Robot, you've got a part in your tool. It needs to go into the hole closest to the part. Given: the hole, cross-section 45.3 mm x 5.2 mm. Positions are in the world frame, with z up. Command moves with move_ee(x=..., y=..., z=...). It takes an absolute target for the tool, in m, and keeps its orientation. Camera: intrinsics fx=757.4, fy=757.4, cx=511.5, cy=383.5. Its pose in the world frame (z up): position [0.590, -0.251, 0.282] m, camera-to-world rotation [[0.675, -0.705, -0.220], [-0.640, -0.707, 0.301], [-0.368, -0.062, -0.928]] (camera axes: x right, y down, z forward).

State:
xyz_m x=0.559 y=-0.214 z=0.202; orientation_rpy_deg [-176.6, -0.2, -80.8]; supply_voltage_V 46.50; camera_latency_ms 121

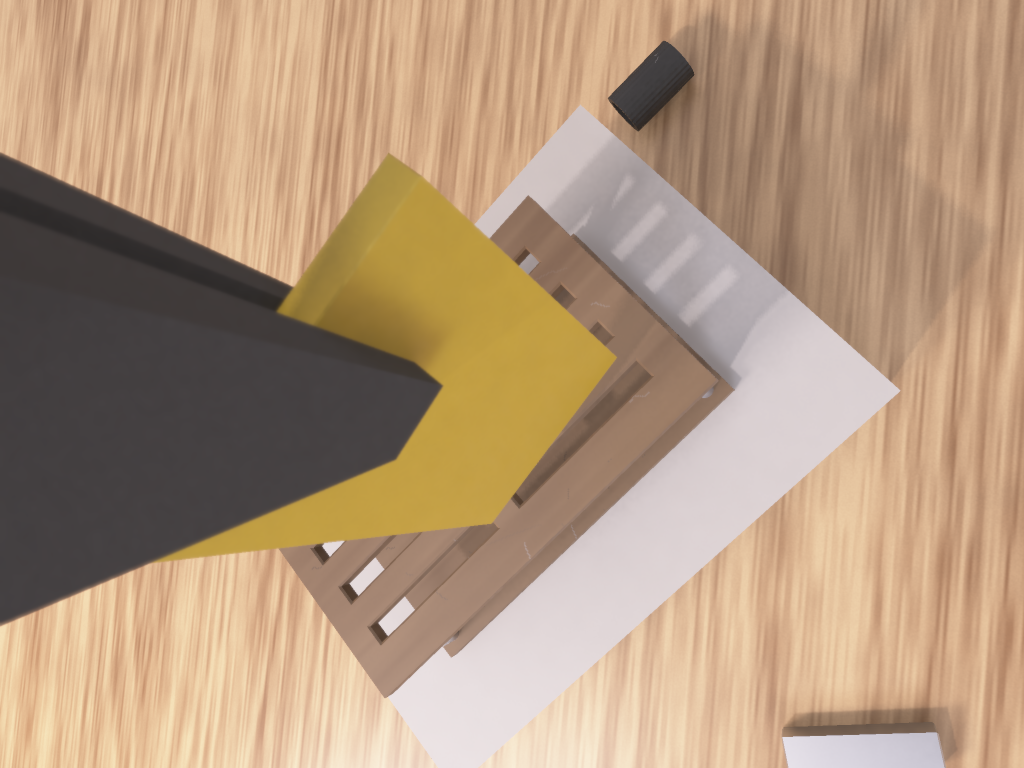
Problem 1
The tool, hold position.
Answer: move_ee(x=0.559, y=-0.214, z=0.202)

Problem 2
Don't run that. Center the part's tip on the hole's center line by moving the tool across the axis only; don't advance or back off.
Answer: move_ee(x=0.559, y=-0.214, z=0.202)
